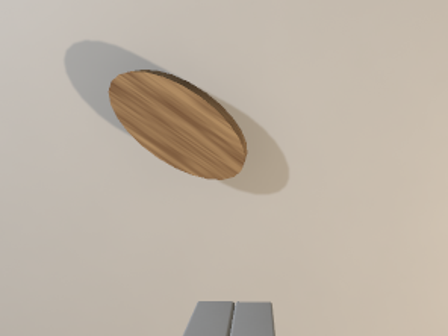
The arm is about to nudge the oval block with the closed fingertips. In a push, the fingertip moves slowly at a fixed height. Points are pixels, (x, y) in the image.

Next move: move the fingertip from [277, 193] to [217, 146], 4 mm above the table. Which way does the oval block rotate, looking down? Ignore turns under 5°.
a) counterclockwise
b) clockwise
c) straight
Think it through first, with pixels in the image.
In the image, it goes mostly left.
The center of mass is at [182, 124].
The push's line passes through the center of mass.
Pushing left, through the center of mass, slides it with almost no turn.
Answer: c
